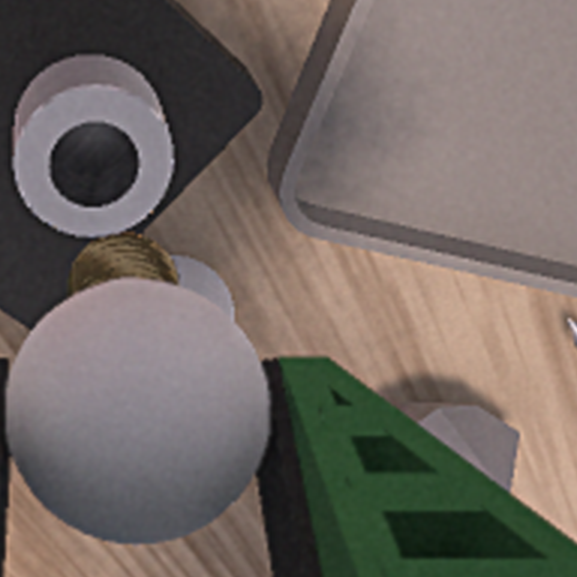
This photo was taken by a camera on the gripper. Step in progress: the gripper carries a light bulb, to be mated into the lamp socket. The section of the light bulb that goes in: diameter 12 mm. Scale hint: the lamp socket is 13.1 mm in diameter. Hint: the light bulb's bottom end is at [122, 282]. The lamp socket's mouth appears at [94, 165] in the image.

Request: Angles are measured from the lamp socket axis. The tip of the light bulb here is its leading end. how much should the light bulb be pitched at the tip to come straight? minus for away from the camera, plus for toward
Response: +6.0°

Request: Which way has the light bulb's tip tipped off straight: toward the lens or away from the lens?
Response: Away from the lens, by 6.0°.

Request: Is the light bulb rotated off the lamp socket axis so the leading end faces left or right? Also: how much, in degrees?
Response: right, 1.8°

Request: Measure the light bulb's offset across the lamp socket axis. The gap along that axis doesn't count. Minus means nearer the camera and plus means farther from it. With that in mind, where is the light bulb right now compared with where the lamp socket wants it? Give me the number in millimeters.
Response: -4.9 mm

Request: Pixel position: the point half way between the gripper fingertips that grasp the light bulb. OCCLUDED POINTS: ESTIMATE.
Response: [132, 391]

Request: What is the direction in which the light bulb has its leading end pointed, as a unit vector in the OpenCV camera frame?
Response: [-0.01, -0.55, 0.84]

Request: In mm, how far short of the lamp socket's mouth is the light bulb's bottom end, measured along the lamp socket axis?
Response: 41.4 mm

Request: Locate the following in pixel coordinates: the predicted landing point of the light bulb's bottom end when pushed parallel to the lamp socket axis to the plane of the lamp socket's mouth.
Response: [96, 132]
